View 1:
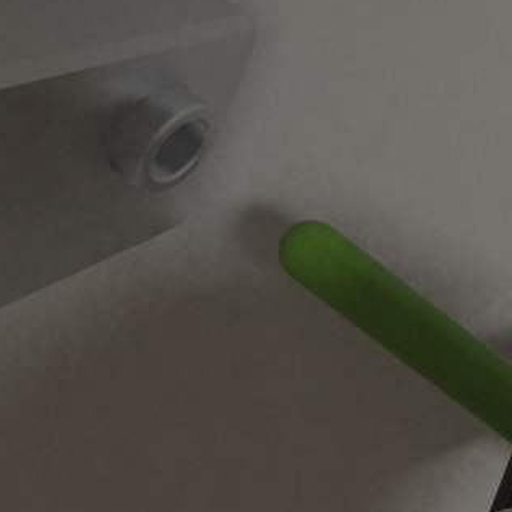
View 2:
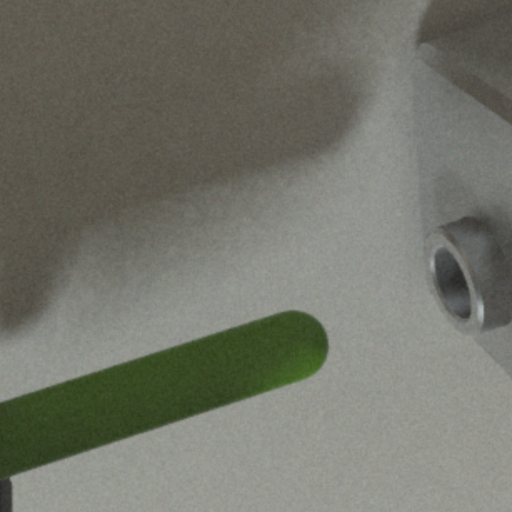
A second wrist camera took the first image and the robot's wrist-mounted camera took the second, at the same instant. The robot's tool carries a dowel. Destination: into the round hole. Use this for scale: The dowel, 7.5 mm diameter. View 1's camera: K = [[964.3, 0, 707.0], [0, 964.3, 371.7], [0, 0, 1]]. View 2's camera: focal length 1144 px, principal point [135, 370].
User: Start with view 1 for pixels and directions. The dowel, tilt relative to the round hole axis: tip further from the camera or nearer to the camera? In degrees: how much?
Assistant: Nearer, 2 degrees
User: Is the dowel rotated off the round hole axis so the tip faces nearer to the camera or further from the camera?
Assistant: Nearer
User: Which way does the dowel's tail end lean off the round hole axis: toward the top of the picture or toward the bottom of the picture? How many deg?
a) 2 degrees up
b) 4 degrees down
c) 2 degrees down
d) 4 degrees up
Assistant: c
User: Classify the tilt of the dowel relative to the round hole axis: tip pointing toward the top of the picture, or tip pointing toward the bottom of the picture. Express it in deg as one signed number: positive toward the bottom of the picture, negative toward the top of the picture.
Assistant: -2
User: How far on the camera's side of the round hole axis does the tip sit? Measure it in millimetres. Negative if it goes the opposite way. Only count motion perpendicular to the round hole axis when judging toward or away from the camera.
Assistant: 0.6
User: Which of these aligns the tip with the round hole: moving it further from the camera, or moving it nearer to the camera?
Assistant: Further
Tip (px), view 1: [286, 232]
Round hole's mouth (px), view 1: [181, 150]
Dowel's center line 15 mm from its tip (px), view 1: [394, 315]
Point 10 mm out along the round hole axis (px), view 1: [256, 204]
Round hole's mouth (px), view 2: [450, 284]
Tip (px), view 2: [325, 335]
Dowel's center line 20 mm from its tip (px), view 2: [143, 394]
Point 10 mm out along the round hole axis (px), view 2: [363, 316]
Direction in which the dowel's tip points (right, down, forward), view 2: [0.95, -0.30, 0.12]
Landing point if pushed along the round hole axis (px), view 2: [453, 287]
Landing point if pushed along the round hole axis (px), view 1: [176, 152]
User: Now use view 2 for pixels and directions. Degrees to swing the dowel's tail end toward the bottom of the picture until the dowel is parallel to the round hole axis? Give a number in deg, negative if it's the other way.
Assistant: 2
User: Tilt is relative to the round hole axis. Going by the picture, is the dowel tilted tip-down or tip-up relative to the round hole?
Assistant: tip-down
